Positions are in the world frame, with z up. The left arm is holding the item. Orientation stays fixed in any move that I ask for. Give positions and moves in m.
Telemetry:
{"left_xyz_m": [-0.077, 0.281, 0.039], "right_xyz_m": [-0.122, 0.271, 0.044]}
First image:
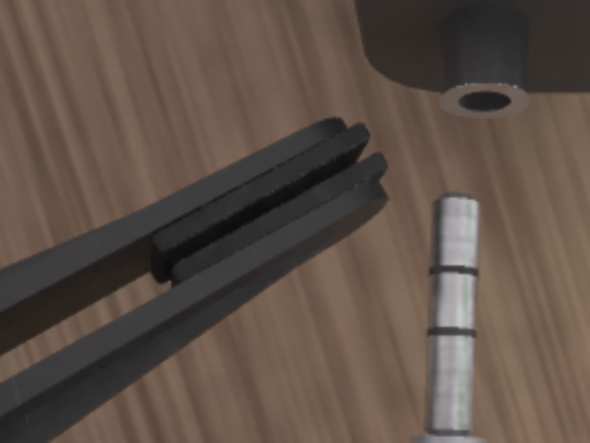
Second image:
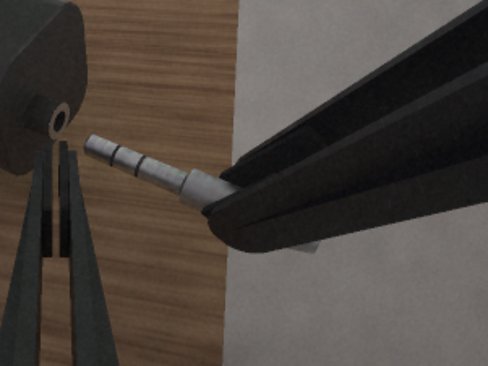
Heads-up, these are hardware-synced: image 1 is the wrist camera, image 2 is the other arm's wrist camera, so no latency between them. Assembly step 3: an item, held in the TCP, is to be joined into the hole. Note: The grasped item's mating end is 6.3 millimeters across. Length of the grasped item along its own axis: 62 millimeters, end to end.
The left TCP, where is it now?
[-0.077, 0.281, 0.039]
